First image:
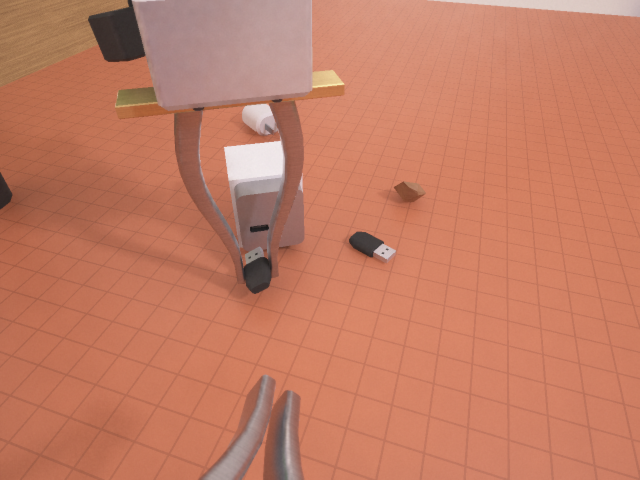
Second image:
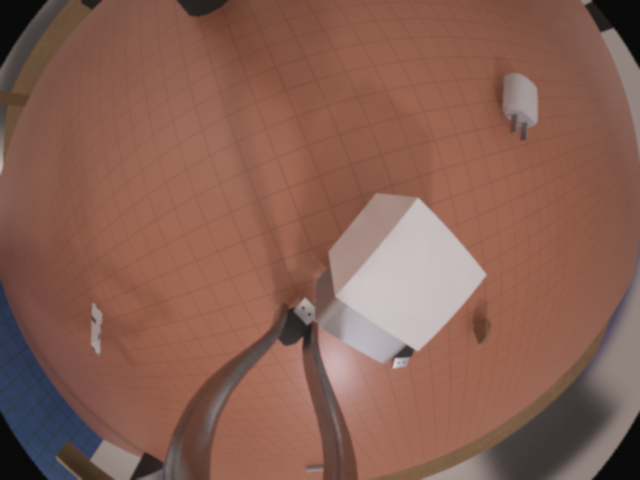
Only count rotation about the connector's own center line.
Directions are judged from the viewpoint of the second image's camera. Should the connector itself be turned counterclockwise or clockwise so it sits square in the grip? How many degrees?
26° counterclockwise
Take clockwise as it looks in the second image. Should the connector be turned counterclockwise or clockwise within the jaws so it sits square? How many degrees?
26° counterclockwise
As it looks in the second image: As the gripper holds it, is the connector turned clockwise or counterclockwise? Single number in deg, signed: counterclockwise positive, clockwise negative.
-26
